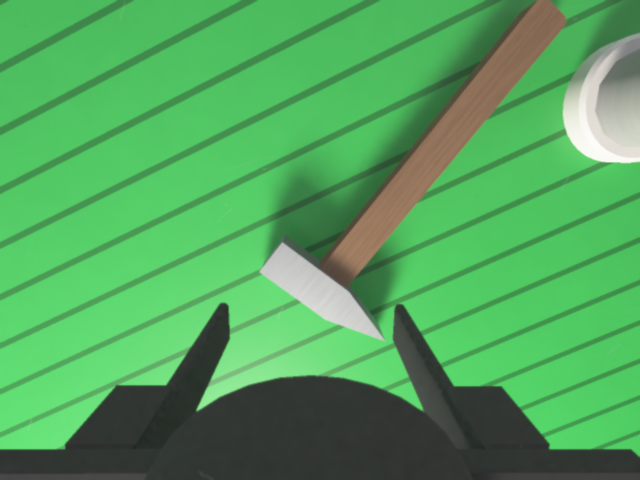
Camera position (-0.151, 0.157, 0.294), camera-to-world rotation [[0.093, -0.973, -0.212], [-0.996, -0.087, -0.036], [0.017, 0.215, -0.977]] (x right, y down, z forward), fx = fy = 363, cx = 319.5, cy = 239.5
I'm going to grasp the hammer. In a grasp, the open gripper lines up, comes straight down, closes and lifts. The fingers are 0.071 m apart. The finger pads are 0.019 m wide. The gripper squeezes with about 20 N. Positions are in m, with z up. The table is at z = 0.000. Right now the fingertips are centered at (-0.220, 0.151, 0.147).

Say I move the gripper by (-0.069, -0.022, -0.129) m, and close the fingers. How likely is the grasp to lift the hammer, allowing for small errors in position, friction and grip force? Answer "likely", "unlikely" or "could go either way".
unlikely
